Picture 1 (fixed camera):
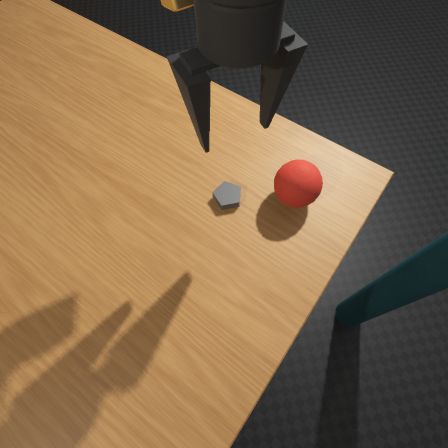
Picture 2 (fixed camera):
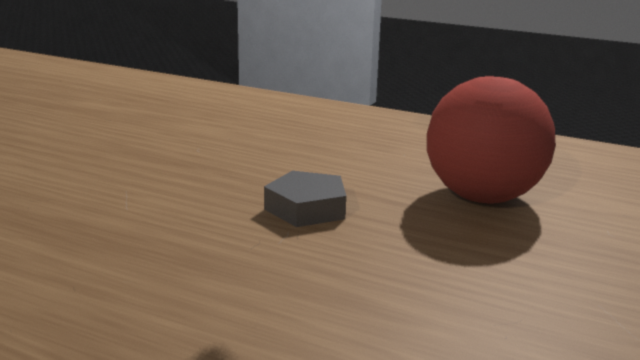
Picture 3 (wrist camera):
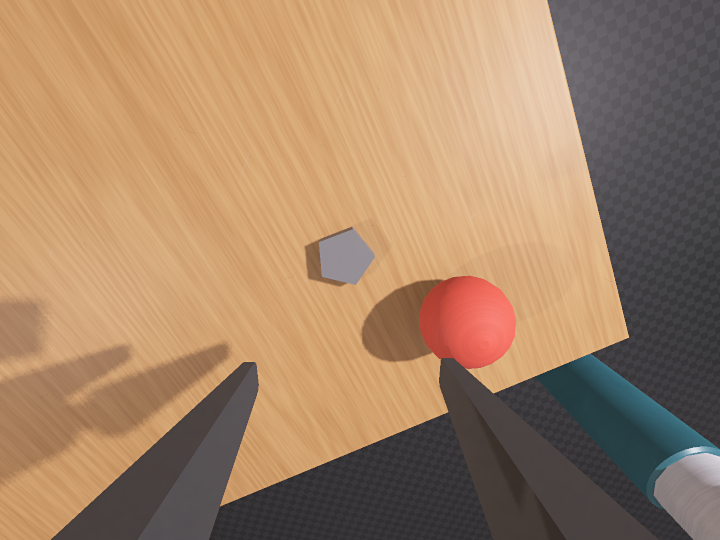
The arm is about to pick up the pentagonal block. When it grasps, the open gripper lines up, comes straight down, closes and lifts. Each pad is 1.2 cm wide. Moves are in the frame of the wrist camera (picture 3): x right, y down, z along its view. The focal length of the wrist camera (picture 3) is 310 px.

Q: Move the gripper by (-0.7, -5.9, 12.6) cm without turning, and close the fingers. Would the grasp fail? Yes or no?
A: No

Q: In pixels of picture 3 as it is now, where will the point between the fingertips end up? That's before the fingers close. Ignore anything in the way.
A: (346, 247)
